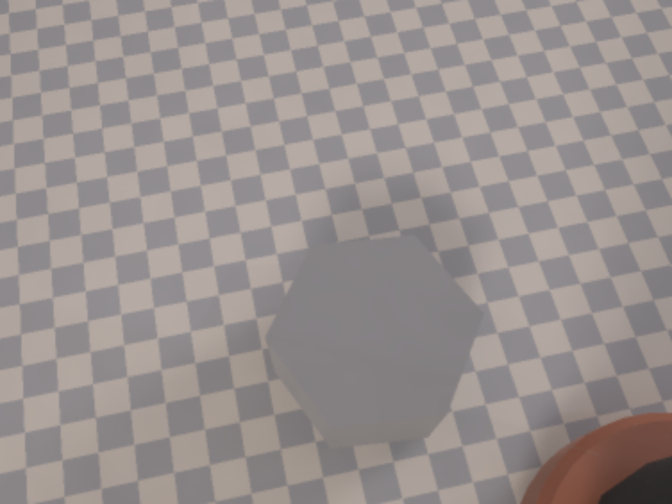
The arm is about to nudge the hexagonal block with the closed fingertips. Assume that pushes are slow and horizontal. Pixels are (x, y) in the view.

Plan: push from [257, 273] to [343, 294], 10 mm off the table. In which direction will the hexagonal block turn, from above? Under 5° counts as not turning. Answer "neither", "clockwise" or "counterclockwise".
clockwise

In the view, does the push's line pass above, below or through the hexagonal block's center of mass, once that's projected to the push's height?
Above it
